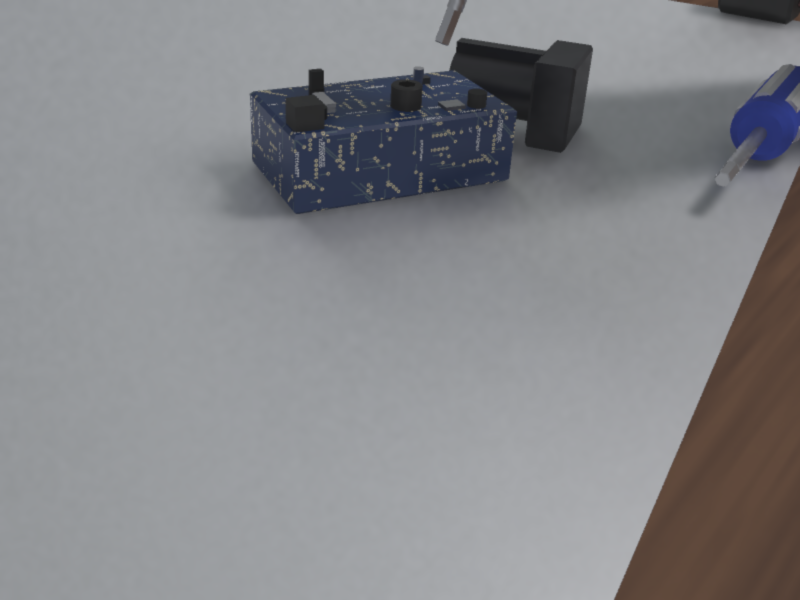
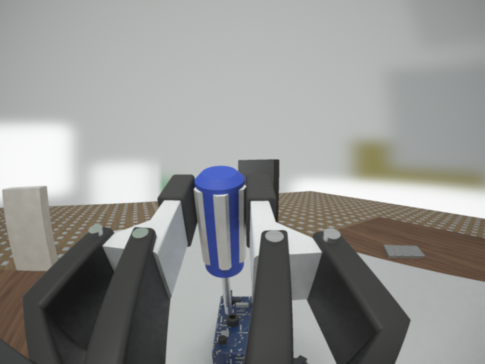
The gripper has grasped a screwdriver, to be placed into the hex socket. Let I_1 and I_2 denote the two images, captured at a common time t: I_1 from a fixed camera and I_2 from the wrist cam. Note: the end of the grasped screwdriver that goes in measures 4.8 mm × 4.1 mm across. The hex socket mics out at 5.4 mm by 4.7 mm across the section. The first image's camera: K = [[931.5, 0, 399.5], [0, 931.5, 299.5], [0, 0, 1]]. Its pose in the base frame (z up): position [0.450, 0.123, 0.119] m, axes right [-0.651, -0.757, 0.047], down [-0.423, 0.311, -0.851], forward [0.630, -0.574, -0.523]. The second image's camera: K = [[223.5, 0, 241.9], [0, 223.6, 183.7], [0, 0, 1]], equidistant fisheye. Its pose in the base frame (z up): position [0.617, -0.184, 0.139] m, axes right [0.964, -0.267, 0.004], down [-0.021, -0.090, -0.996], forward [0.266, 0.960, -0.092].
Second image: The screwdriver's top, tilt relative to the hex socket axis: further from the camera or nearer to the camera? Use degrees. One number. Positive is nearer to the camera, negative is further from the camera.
20

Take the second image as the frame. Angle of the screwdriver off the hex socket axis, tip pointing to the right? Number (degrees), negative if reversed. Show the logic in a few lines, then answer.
Tip at (228, 312)
50 mm back along its center line: (224, 261)
If it were straight, that would be at (226, 244)
The difference has a component of 2.2 px to the left
At about 1.82 px/mm, that's 2.2 / 1.82 = 1.2 mm
Its top leans asin(1.2 / 50) = 1° that way, so its tip points to the right
=> 1

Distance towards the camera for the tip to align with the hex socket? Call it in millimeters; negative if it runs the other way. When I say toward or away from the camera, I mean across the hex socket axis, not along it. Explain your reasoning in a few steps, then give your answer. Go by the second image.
The second image: tip at (228, 312), hex socket at (232, 316)
The first image: tip at (441, 43), hex socket at (407, 84)
Let g be the gap along the axis, d the offset away from the second image's camera, and s the offset to the right in the second image
s ≈ -2.7 mm
In the second image it looks 3.4 mm out along the axis: 0.77 g + 0.63 d + 0.01 s = 3.4
In the first image it looks 11.9 mm out along the axis: 0.95 g - 0.16 d + 0.27 s = 11.9
Solving: g = 11.8 mm, d = -9.0 mm
=> -9.0

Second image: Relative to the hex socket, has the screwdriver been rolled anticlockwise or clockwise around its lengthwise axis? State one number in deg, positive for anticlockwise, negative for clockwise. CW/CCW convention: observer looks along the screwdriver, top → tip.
0

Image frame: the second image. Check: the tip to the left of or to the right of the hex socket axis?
left

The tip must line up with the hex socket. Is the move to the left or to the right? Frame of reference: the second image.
right
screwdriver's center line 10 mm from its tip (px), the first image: (454, 9)
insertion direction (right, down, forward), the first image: [-0.05, 0.85, 0.52]
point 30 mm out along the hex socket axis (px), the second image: (231, 283)
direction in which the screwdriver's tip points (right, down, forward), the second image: [0.00, 0.90, 0.43]
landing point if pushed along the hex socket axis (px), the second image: (228, 324)
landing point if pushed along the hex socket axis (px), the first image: (438, 83)

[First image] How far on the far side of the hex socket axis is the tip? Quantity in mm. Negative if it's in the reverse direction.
2.4

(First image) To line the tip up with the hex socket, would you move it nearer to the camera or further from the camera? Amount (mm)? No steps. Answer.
2.4 mm nearer
